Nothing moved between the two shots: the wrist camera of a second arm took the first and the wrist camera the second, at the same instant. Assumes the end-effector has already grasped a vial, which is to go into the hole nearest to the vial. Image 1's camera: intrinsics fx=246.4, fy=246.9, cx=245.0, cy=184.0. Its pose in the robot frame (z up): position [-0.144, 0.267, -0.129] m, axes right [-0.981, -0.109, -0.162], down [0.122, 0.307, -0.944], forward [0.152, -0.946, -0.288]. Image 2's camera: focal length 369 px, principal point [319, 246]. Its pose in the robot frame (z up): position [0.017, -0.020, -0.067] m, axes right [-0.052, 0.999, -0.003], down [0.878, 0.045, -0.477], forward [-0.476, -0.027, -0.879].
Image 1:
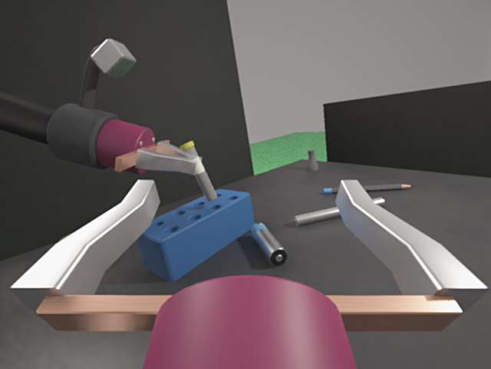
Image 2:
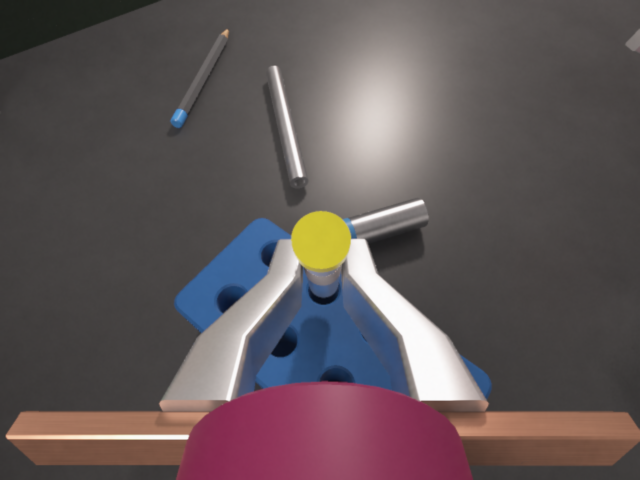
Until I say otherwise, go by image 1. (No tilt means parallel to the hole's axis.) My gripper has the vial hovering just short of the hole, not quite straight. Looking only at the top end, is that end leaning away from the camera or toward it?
Away from the camera.
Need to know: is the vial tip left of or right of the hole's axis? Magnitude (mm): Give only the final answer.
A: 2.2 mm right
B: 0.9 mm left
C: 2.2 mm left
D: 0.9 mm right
B
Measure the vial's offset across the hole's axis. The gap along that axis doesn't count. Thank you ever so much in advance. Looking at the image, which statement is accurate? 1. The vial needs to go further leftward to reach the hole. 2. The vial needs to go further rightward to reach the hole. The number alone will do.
2
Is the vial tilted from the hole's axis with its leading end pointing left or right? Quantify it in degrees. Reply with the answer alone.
Right, 13°
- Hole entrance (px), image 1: [214, 206]
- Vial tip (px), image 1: [212, 199]
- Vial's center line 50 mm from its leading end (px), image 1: [195, 163]
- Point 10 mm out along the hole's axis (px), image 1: [213, 199]
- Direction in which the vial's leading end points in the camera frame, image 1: [0.39, 0.89, 0.24]
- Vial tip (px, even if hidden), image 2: [323, 283]
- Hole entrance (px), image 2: [323, 289]
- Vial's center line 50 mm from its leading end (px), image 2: [322, 260]
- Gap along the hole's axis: 10.7 mm
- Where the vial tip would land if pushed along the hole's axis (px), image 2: [323, 291]
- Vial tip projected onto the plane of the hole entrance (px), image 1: [214, 206]
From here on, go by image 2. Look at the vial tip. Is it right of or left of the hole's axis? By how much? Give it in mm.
0.0 mm
